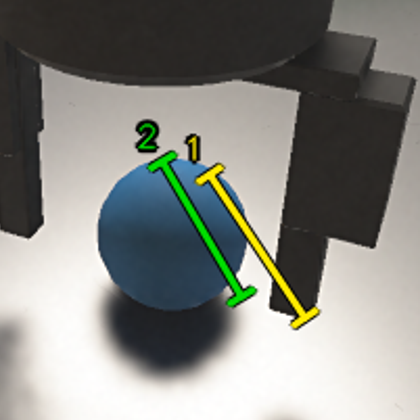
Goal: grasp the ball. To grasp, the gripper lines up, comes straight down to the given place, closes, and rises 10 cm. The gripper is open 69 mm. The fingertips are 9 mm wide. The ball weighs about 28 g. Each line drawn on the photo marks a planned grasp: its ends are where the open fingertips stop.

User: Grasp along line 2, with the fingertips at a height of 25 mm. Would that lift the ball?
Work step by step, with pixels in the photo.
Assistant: Open fingertips: [162, 161] and [241, 296]
Way in: clear.
The fingers overlap it by 19 mm from their tips.
Width at the pads: 41 mm
Once gripped, the pads press on it about 20° from head-on.
Weight: about 28 g
Center of mass: [171, 233], 8 mm horizontally from the middle of where it's gripped
The pads can hold that.
Answer: Yes.
